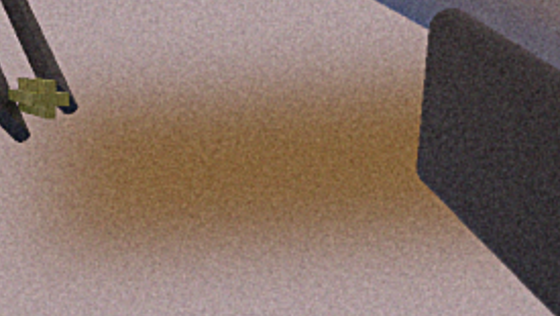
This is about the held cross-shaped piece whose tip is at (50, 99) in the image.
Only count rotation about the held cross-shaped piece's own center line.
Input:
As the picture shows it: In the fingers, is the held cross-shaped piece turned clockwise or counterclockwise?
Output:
clockwise
